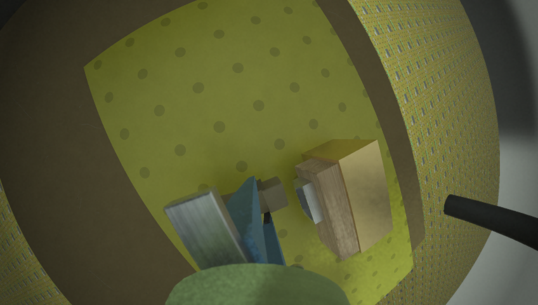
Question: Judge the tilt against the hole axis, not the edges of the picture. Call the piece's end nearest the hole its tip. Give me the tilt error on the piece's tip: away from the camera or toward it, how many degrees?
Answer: Toward the camera, 5.2°

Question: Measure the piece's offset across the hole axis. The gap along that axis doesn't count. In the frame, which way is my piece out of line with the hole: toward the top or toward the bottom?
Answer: top
